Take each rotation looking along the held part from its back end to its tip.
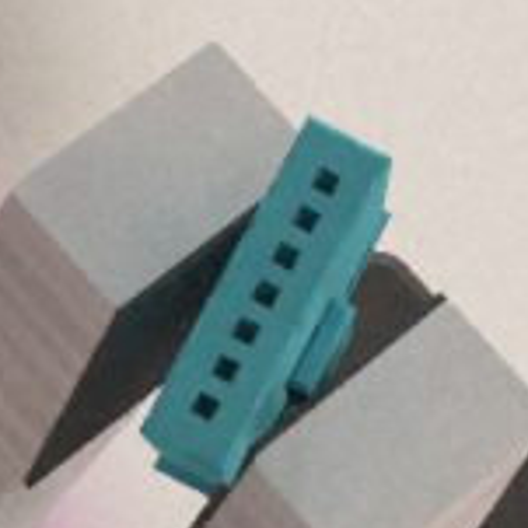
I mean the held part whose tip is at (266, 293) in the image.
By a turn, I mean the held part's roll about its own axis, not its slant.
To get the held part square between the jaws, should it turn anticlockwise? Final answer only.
yes
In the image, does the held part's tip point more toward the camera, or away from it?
toward
